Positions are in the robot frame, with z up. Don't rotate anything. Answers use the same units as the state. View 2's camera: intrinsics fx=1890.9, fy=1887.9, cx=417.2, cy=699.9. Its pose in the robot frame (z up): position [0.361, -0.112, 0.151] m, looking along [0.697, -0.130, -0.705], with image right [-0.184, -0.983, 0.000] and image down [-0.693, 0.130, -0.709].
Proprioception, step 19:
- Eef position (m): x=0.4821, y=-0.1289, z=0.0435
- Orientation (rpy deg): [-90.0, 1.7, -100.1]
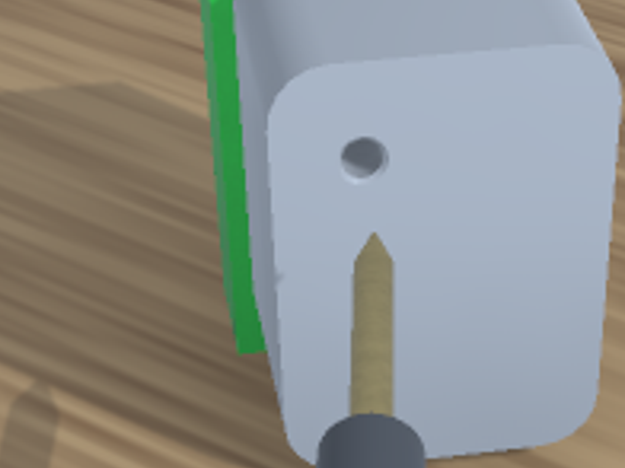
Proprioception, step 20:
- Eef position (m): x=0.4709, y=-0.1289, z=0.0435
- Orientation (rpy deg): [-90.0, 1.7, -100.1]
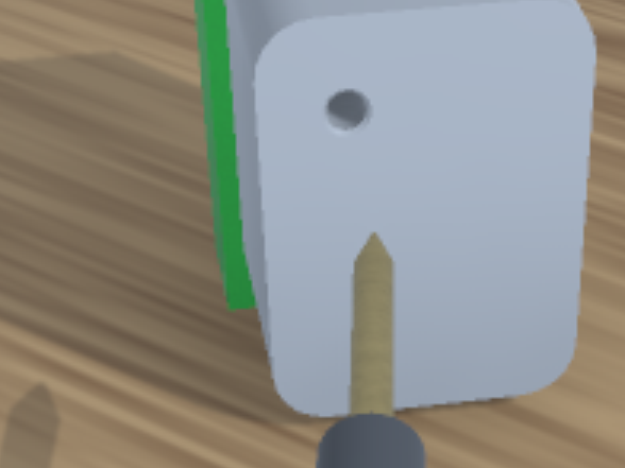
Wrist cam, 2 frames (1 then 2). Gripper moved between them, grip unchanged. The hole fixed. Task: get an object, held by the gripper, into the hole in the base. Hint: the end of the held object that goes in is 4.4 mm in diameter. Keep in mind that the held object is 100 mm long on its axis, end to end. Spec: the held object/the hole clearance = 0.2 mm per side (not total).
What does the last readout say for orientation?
[-90.0, 1.7, -100.1]
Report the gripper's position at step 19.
x=0.4821, y=-0.1289, z=0.0435
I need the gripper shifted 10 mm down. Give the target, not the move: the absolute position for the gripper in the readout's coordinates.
x=0.4709, y=-0.1289, z=0.0335
